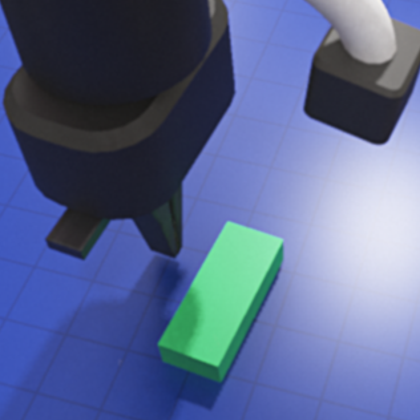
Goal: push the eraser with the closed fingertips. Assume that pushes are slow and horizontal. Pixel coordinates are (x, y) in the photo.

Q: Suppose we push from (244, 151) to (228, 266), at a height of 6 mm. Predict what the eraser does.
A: It slides along with almost no turn.
